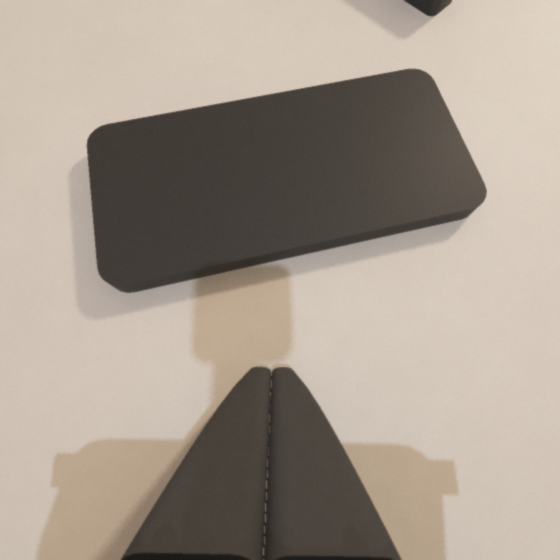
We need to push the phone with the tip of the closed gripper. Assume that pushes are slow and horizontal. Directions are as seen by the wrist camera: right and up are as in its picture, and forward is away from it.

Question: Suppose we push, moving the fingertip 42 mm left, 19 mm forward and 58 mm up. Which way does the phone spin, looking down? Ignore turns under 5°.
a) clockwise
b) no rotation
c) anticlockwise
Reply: a
